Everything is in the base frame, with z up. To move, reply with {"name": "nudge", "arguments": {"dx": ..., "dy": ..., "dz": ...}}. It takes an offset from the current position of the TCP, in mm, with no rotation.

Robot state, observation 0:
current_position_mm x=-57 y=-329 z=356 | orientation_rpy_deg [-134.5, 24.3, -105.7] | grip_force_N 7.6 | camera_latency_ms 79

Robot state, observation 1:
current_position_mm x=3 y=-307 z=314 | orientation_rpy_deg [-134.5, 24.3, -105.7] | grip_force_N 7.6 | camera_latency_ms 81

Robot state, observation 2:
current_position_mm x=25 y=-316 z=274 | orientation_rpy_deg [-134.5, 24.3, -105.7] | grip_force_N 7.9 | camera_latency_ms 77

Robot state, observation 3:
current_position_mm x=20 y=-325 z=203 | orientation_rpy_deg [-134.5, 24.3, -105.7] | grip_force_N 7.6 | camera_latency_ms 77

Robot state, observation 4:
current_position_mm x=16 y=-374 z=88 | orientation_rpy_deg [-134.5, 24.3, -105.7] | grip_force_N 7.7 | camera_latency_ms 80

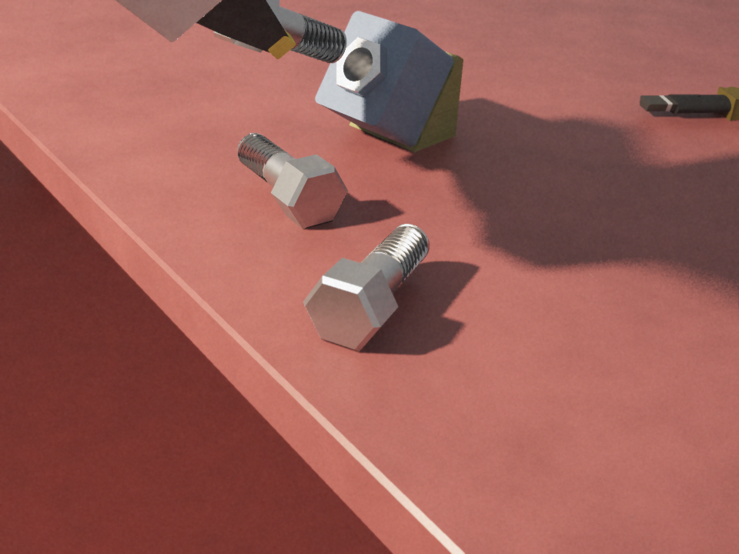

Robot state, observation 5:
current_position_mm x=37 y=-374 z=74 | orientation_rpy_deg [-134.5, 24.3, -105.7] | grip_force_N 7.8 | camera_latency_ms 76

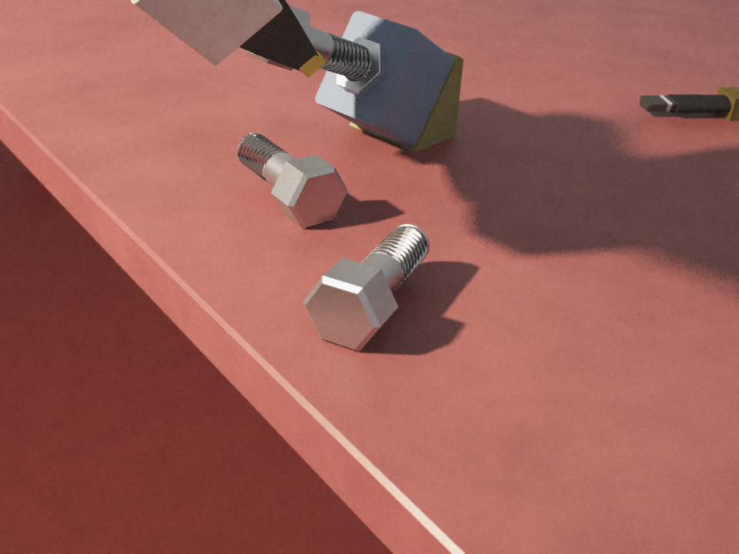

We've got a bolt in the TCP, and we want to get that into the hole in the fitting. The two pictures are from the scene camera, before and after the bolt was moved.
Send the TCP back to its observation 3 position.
{"name": "nudge", "arguments": {"dx": -17, "dy": 49, "dz": 129}}
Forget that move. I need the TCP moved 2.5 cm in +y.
{"name": "nudge", "arguments": {"dx": 0, "dy": 25, "dz": 0}}
